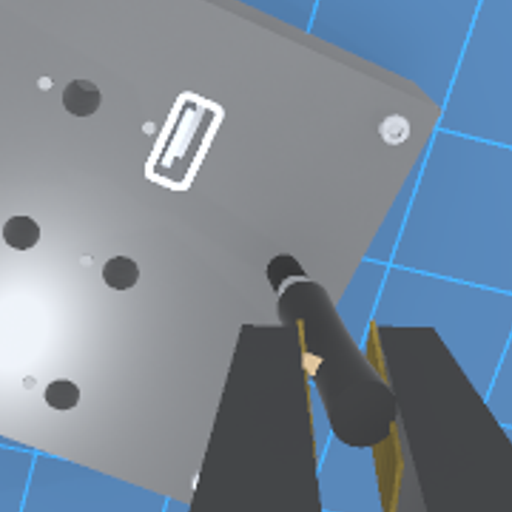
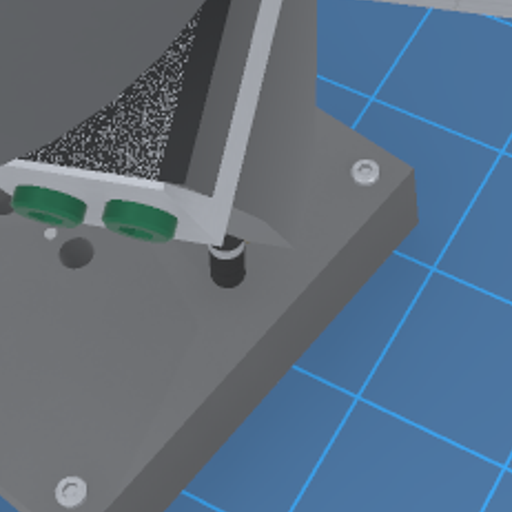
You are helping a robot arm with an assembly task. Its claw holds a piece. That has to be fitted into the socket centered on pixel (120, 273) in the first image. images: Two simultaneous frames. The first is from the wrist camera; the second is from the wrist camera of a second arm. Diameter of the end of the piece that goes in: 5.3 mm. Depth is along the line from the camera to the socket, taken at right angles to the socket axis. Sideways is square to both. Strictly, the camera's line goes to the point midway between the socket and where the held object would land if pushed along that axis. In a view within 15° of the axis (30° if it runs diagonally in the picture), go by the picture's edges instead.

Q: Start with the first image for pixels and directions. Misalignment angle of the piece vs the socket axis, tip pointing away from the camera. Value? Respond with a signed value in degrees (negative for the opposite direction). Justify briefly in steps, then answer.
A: Tip at (282, 268)
30 mm back along its center line: (335, 362)
If it were straight, that would be at (308, 380)
The difference has a component of 16.3 px towards the camera
At about 7.35 px/mm, that's 16.3 / 7.35 = 2.2 mm
Its back end leans asin(2.2 / 30) = 4° that way, so its tip points away from the camera
Final answer: 4
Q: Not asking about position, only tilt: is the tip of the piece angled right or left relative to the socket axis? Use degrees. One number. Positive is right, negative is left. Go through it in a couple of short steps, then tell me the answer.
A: Tip at (282, 268)
30 mm back along its center line: (335, 362)
If it were straight, that would be at (308, 380)
The difference has a component of 27.5 px right
At about 8.26 px/mm, that's 27.5 / 8.26 = 3.3 mm
Its back end leans asin(3.3 / 30) = 6° that way, so its tip points left
Final answer: -6
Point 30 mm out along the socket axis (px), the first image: (102, 387)
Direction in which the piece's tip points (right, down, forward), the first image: [-0.15, -0.17, 0.97]
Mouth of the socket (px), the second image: (76, 253)
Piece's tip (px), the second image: (228, 276)
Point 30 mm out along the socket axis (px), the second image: (20, 146)
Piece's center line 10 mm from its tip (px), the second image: (226, 241)
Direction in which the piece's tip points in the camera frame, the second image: [-0.08, 0.54, 0.84]
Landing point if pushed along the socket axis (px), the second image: (228, 277)
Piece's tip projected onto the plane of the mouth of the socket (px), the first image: (281, 267)
